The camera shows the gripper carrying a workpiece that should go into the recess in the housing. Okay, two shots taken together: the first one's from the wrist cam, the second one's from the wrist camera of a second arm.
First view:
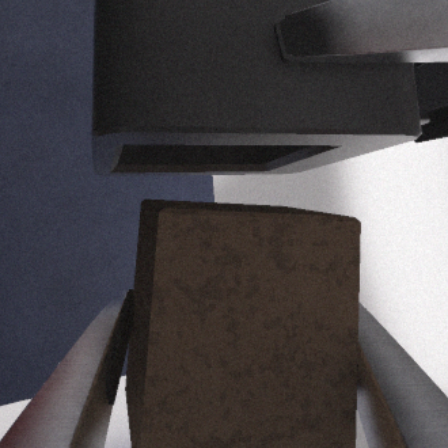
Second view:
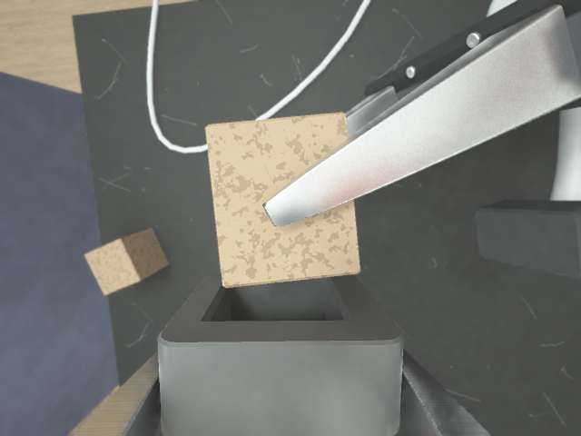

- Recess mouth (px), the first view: (210, 161)
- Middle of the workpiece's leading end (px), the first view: (236, 206)
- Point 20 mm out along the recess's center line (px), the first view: (213, 243)
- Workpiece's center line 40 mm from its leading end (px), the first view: (226, 384)
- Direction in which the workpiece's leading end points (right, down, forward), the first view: [0.06, -0.99, 0.13]
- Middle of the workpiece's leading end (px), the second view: (290, 268)
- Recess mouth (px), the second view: (278, 293)
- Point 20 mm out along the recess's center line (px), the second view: (278, 243)
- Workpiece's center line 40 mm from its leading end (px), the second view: (279, 160)
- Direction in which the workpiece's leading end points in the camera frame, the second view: [0.10, 0.99, 0.04]
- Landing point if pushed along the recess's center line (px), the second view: (289, 298)
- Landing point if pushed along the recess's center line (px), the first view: (234, 158)
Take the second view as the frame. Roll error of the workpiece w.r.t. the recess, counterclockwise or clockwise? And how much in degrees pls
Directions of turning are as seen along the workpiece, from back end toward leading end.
0 degrees
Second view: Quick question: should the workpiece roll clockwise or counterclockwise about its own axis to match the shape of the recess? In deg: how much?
0 degrees
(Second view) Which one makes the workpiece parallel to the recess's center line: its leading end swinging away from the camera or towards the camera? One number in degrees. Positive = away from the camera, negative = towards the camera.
4
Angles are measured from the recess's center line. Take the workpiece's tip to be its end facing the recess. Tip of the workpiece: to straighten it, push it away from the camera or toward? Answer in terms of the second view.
Away
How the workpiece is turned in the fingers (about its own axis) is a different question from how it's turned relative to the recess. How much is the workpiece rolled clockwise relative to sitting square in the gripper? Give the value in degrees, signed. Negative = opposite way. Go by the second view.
14
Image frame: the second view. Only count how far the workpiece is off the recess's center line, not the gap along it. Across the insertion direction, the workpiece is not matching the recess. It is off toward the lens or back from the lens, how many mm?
Toward the lens, 4.9 mm.
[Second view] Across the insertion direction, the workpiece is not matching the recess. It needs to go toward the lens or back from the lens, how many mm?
Back from the lens, 4.9 mm.
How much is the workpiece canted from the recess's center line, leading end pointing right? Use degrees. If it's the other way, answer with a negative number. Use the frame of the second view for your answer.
6
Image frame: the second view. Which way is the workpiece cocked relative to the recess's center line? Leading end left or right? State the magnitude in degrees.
Right, 6 degrees
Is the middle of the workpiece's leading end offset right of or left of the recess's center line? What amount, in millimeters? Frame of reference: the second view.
Right, 4.5 mm
